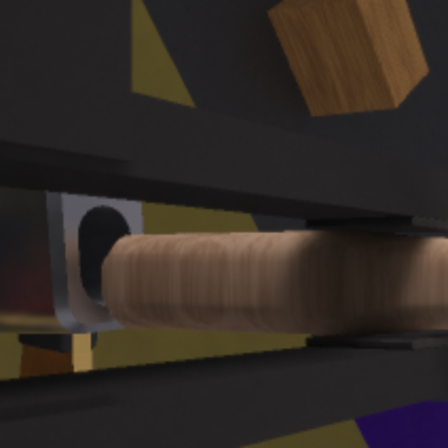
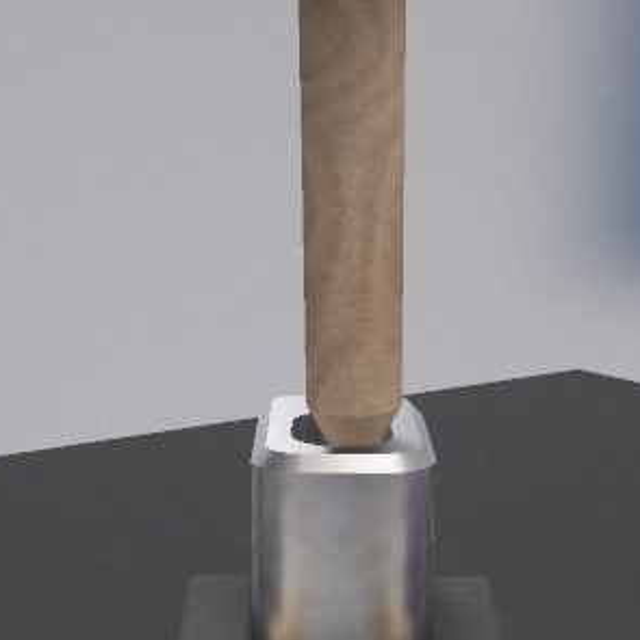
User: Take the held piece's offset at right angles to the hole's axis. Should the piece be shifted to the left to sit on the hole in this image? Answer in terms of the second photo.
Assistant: Yes

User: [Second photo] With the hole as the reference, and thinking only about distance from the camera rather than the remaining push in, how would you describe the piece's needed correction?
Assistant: Further from the camera
